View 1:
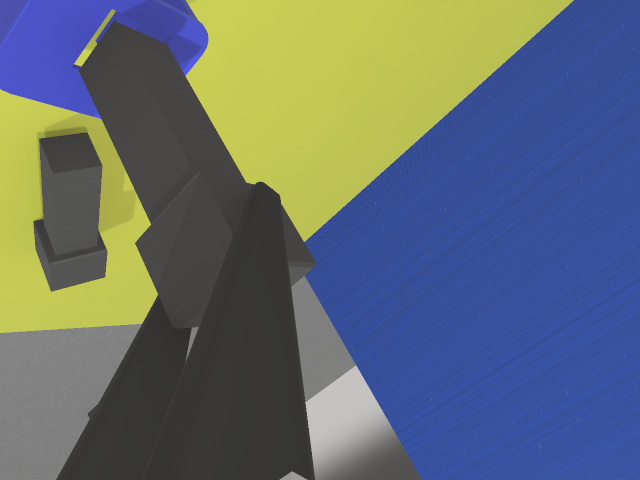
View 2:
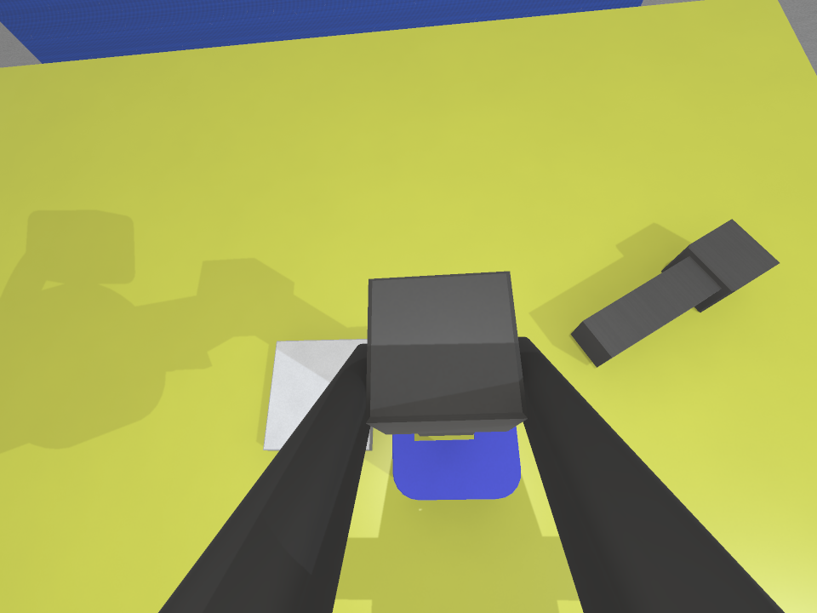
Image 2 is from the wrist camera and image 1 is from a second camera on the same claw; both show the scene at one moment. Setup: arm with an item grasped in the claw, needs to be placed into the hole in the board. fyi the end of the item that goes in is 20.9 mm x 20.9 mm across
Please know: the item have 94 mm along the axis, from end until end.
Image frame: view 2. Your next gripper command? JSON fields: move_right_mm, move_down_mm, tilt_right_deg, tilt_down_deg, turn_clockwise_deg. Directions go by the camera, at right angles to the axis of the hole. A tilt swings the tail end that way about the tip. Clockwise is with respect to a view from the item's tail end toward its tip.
{"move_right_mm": -0.9, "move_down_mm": 0.1, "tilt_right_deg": 0, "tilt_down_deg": 0, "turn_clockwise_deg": 0}
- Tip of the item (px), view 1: (123, 57)
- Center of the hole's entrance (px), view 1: (123, 52)
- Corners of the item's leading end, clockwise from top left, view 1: (113, 20), (167, 44), (132, 89), (78, 70)
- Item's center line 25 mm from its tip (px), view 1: (152, 111)
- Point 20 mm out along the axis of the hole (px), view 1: (145, 94)
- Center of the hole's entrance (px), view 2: (442, 409)
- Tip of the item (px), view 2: (444, 408)
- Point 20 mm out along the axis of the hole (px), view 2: (442, 402)
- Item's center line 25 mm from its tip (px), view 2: (444, 398)
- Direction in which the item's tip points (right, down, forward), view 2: [0.09, 0.37, 0.93]
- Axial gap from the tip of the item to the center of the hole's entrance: 0.001 m
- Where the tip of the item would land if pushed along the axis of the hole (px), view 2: (445, 409)
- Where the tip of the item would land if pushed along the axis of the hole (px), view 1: (122, 54)

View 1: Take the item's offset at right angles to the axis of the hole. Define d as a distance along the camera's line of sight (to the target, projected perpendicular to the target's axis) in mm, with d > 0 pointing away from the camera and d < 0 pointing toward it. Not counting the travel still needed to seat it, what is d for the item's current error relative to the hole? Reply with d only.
1

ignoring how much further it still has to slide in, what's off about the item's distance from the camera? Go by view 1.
it's too far

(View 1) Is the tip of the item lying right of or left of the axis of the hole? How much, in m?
0.001 m left
